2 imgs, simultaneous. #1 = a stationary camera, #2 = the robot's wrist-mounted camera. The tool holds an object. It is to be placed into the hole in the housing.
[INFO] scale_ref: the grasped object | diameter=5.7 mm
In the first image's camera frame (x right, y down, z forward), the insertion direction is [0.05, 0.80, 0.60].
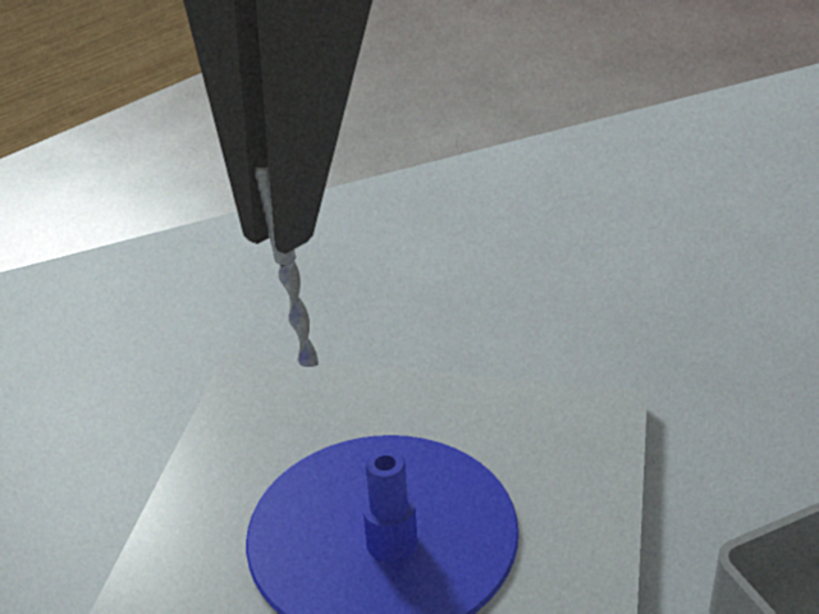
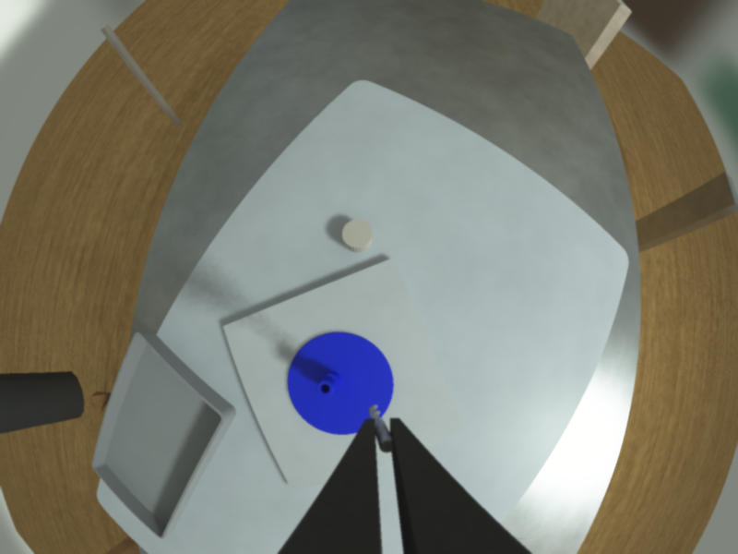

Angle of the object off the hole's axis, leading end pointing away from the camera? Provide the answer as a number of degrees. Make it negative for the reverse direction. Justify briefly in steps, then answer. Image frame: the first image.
Leading end at [308, 364]
50 mm back along its center line: [274, 211]
If it were straight, that would be at [288, 211]
The difference has a component of 2.2 px away from the camera
At about 2.08 px/mm, that's 2.2 / 2.08 = 1.1 mm
Its back end leans asin(1.1 / 50) = 1° that way, so its leading end points towards the camera
Answer: -1

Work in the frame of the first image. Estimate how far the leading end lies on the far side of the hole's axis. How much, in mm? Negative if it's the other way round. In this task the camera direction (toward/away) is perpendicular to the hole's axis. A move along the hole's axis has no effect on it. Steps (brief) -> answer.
The first image: leading end at [308, 364], hole at [385, 463]
The second image: leading end at [373, 407], hole at [325, 388]
Let g be the gap along the axis, d the offset away from the first image's camera, and s the offset to the right in the first image
s ≈ -17.8 mm
In the first image it looks 29.0 mm out along the axis: 0.71 g + 0.7 d + 0.03 s = 29.0
In the second image it looks 28.1 mm across the axis (right is positive): 0.98 d - 0.21 s = 28.1
Solving: g = 17.1 mm, d = 24.9 mm
Answer: 24.9

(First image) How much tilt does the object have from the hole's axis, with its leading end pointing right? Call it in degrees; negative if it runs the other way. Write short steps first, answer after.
Leading end at [308, 364]
50 mm back along its center line: [274, 211]
If it were straight, that would be at [288, 211]
The difference has a component of 13.6 px left
At about 3.99 px/mm, that's 13.6 / 3.99 = 3.4 mm
Its back end leans asin(3.4 / 50) = 4° that way, so its leading end points right
Answer: 4
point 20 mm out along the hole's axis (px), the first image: [380, 408]
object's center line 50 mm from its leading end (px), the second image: [383, 434]
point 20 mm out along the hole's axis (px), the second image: [319, 395]
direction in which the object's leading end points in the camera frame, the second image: [-0.07, 0.22, 0.97]
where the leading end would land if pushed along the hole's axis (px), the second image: [372, 401]
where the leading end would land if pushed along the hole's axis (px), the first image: [314, 409]

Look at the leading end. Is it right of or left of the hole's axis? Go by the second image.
right
